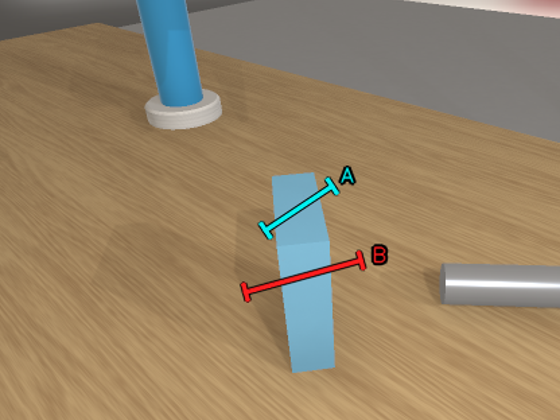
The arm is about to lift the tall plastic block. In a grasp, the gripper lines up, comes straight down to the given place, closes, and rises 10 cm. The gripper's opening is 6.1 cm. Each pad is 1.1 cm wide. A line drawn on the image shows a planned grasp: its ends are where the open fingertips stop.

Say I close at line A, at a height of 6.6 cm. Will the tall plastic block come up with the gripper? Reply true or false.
false
